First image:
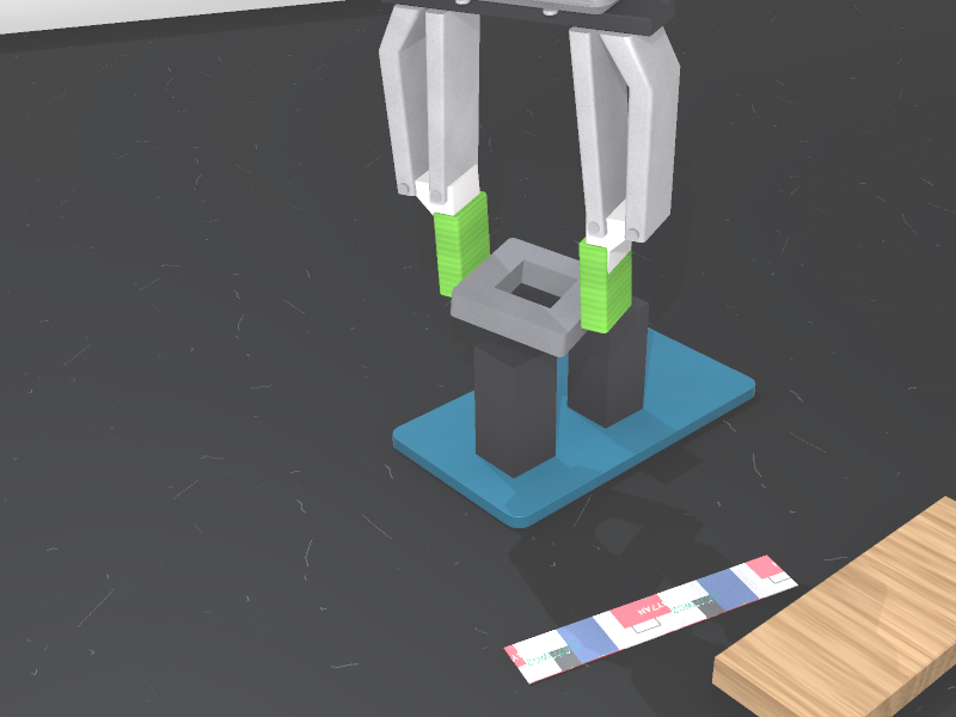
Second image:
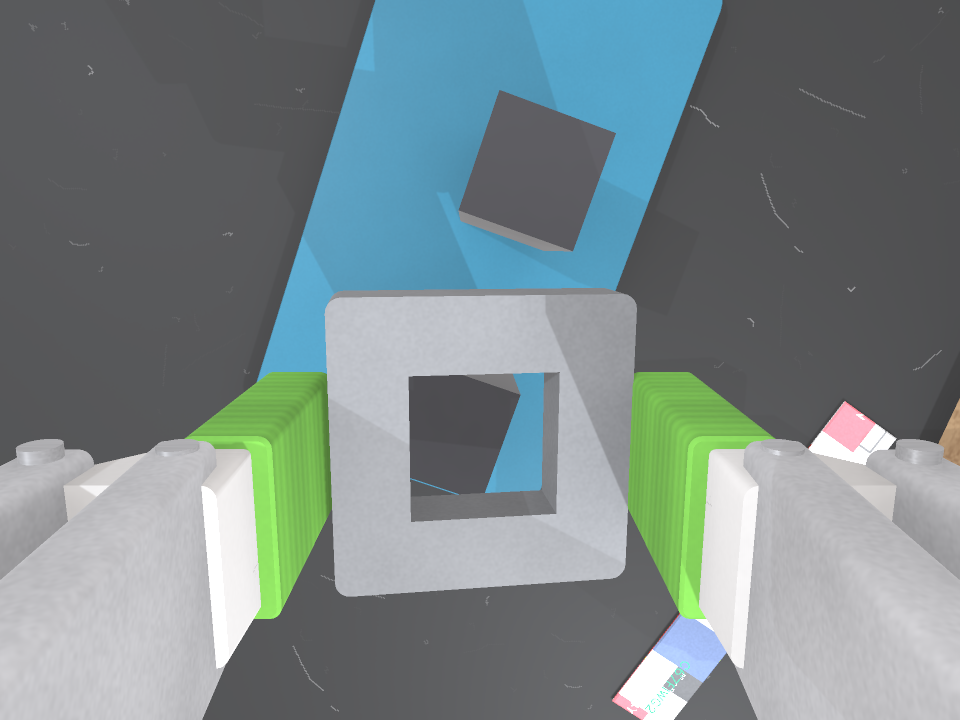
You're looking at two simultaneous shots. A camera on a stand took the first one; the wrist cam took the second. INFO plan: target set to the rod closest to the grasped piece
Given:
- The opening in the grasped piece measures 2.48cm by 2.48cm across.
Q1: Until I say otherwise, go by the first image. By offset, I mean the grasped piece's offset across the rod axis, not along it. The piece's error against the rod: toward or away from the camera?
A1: Away

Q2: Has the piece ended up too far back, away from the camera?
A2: Yes

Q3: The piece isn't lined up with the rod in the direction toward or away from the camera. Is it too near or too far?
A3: Too far

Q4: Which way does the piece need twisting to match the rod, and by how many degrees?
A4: Clockwise, 19°

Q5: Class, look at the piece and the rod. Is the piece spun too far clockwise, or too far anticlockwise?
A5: anticlockwise

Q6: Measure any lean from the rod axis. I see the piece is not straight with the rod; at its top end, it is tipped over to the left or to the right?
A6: It is tipped to the right.

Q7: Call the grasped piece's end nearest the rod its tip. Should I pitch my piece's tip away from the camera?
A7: No.

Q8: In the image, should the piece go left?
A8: Yes
